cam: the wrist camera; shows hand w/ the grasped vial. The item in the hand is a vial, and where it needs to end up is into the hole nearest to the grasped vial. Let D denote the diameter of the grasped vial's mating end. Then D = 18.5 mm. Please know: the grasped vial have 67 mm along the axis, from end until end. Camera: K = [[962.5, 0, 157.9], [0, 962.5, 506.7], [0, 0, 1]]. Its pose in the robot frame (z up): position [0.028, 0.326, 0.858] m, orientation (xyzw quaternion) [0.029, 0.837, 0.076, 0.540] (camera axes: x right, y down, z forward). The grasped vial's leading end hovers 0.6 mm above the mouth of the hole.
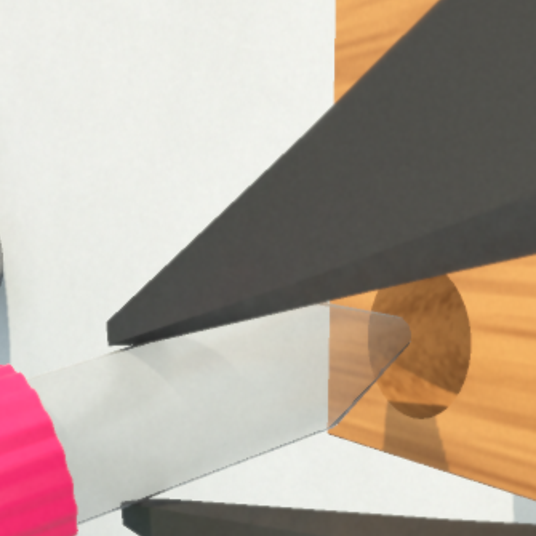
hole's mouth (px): [415, 341]
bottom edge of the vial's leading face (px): [403, 348]
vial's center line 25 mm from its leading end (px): [254, 382]
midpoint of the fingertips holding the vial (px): [130, 423]
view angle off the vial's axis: 50°
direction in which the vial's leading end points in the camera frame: [0.86, -0.33, 0.39]
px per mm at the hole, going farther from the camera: 4.8
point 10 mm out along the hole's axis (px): [357, 348]
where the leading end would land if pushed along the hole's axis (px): [402, 332]
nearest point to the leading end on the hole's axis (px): [412, 342]
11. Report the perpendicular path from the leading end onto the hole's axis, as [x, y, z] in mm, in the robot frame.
[-2.5, 1.7, 0.0]
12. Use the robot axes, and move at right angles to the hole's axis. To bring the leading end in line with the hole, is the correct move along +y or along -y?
+y
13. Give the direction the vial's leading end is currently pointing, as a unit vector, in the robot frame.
[0.01, -0.18, -0.98]
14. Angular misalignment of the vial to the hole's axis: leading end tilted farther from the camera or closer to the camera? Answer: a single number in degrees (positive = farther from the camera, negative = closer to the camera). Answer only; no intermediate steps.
1
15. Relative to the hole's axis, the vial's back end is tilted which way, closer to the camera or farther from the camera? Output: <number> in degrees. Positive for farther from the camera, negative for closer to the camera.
-1
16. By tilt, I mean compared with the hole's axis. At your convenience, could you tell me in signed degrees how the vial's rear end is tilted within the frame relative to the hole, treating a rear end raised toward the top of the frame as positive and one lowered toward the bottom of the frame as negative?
-10°
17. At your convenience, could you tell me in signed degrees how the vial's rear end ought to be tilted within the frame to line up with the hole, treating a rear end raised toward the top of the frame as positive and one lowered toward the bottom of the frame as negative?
+10°
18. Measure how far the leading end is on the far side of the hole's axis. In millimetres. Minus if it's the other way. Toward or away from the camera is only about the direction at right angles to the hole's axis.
2.6
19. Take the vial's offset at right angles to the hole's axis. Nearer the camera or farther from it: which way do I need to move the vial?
Nearer the camera.
